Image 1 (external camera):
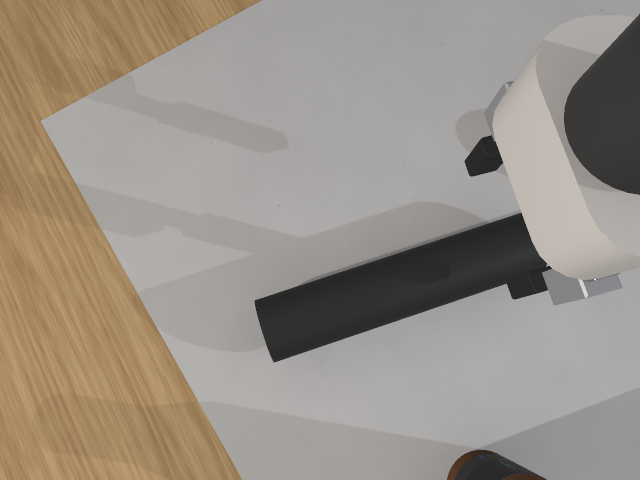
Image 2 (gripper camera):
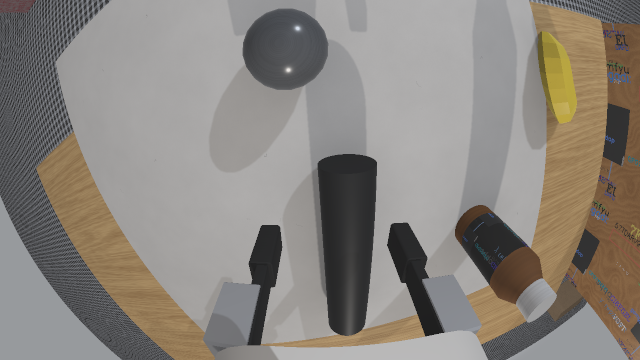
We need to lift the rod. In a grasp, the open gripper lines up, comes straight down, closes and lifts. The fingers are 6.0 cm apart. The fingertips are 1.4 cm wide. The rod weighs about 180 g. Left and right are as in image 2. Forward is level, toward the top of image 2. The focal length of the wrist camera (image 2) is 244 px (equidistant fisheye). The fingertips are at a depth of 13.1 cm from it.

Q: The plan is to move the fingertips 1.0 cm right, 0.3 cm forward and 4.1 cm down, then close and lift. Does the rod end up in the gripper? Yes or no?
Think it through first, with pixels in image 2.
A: Open fingertips: (303, 199) and (388, 197)
Their height above the table: 1.8 cm
Way in: clear.
The fingers overlap it by 2.0 cm from their tips.
Width at the pads: 3.8 cm
Once gripped, the pads press on it head-on.
Weight: about 180 g
Center of mass: (348, 262), 5.9 cm horizontally from the middle of where it's gripped
The pads can hold that.
Answer: Yes

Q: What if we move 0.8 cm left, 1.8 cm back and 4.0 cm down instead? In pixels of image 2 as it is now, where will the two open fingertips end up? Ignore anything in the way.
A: (279, 224) and (361, 223)

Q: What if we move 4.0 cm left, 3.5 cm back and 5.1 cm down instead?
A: (244, 234) and (317, 235)

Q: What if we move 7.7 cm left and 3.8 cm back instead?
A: (182, 274) and (261, 282)

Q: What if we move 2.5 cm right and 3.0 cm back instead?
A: (326, 275) and (417, 269)

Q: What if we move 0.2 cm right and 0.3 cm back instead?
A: (285, 241) and (390, 239)

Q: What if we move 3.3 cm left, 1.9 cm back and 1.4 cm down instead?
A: (238, 246) and (329, 248)

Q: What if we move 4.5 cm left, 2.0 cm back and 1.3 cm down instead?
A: (220, 246) and (309, 249)

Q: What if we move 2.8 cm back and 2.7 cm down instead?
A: (289, 246) and (373, 244)
